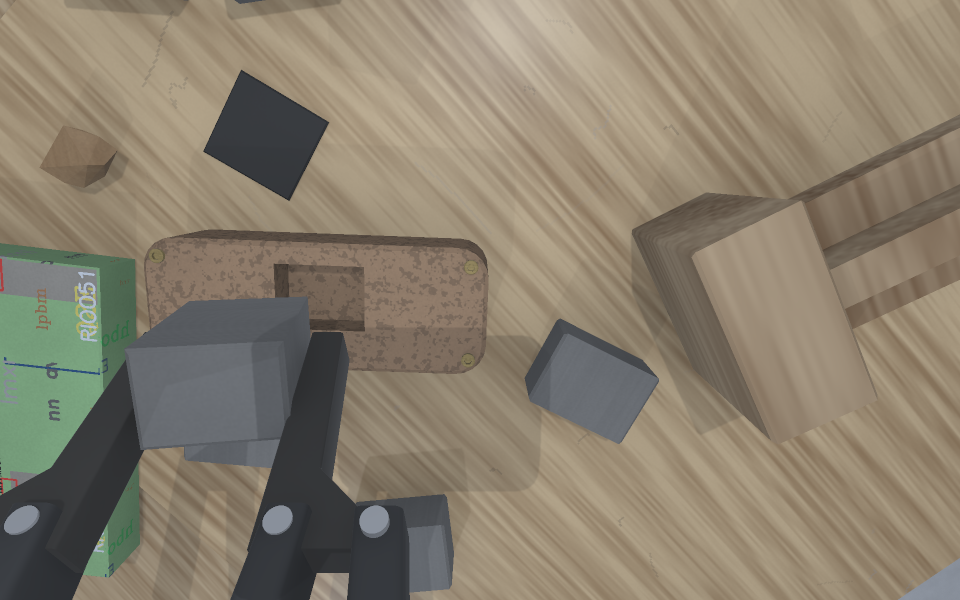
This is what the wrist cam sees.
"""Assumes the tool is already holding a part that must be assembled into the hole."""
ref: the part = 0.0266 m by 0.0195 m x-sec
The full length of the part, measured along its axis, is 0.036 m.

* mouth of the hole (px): (319, 298)
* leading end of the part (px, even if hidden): (254, 336)
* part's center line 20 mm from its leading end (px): (233, 365)
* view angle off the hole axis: 20 degrees
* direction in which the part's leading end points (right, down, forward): [-0.17, -0.24, 0.96]
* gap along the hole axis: 37.7 mm
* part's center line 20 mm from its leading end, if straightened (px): (216, 364)
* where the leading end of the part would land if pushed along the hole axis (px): (302, 301)
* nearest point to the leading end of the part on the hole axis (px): (275, 332)
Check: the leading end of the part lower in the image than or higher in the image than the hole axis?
lower
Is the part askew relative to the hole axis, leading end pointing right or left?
left
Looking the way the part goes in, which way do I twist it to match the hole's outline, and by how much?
Clockwise, 2°
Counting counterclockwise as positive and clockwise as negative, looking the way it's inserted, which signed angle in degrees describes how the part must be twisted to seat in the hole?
-2°
